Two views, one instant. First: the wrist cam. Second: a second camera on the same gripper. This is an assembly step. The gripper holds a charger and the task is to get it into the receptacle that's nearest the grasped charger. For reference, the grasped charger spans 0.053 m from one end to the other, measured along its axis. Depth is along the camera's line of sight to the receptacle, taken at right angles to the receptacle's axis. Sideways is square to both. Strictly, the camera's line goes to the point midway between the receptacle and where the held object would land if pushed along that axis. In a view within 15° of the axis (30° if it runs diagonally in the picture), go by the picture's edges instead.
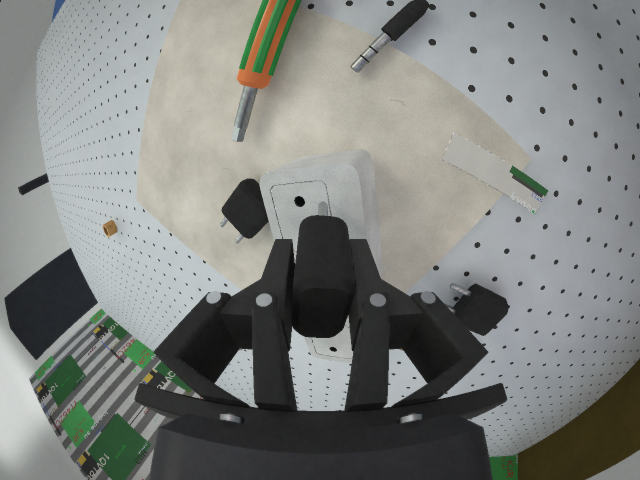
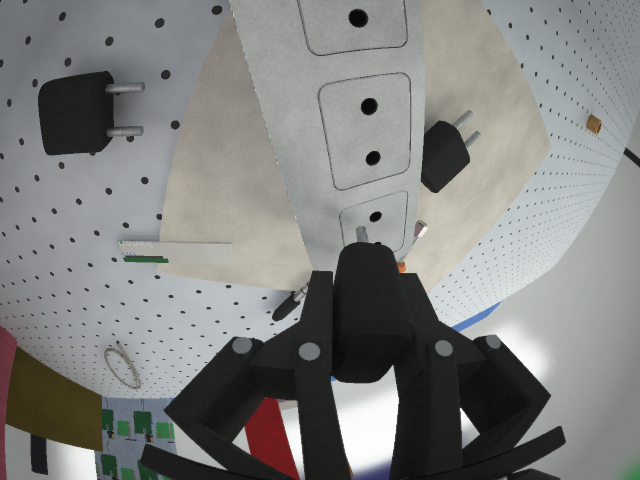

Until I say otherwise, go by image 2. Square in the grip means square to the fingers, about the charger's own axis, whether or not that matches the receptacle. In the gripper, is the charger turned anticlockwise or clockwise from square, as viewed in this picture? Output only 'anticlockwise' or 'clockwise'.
clockwise
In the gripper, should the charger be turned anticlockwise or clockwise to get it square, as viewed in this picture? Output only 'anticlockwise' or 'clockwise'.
anticlockwise
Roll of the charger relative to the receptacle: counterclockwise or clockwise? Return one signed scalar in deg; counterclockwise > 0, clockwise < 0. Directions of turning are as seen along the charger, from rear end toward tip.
-18
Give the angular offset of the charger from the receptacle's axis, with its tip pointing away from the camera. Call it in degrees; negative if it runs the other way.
18
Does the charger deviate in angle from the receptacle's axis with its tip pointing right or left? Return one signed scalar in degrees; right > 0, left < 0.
11
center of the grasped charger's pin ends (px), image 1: (320, 221)
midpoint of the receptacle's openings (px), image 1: (303, 219)
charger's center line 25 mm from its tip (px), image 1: (320, 258)
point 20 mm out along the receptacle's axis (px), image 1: (286, 236)
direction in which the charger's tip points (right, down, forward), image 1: [0.00, -0.64, 0.77]
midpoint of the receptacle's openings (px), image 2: (375, 232)
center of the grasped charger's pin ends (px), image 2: (356, 248)
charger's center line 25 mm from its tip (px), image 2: (361, 291)
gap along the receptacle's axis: 4.8 mm
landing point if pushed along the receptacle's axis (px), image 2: (352, 240)
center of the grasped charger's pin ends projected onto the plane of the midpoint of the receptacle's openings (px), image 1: (324, 218)
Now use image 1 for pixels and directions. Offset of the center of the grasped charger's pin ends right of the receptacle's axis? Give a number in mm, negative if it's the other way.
7.5
